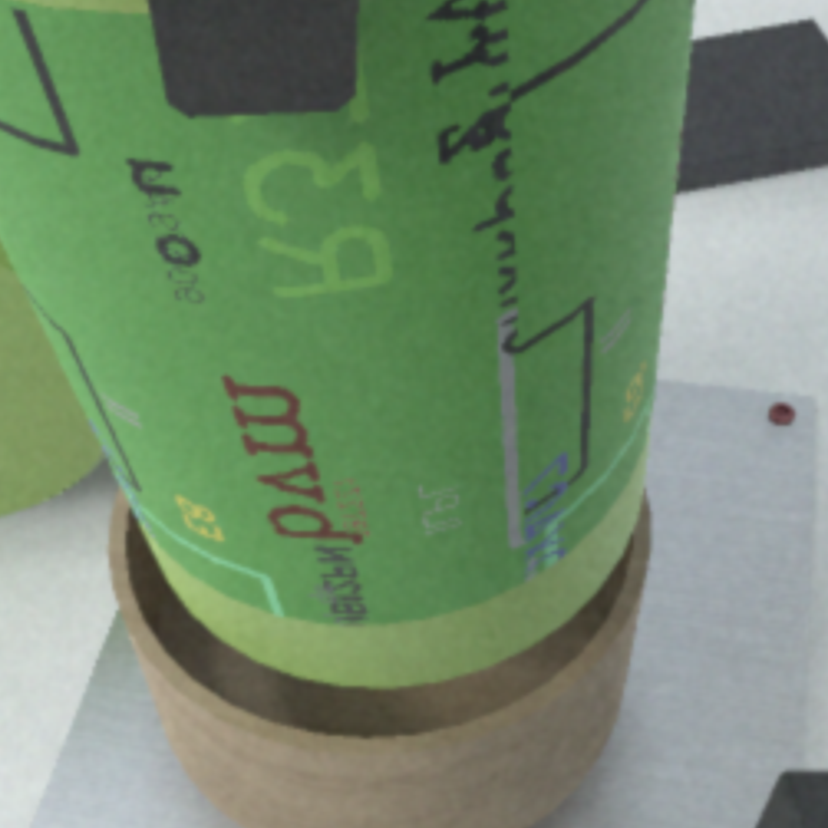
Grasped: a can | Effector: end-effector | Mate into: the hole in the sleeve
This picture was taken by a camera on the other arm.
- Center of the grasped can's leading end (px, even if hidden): [392, 470]
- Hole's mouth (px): [376, 514]
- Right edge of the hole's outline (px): [629, 494]
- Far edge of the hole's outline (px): [364, 336]
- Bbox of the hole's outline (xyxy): [125, 335, 633, 737]
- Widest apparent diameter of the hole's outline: 508 px
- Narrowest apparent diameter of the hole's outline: 399 px
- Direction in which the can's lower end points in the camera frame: [0.12, 0.51, 0.85]
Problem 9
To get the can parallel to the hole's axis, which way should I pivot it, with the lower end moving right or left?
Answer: Left
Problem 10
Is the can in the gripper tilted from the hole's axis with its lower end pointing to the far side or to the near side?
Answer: Far side
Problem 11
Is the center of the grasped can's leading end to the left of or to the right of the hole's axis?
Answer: Right
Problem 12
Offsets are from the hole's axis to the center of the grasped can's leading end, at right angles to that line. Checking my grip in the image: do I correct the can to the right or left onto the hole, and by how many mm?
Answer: Left, 2.4 mm
